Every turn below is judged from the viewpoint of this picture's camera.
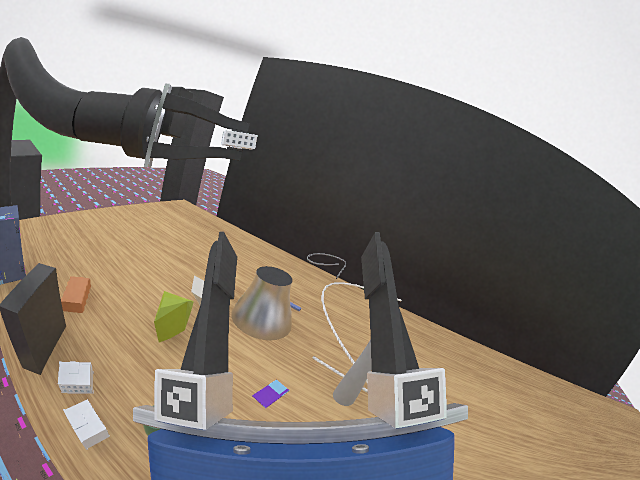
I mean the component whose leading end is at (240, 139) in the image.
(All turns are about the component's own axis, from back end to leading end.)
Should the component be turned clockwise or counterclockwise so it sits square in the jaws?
clockwise

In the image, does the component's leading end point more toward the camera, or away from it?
toward

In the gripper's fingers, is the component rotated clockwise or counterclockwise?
counterclockwise
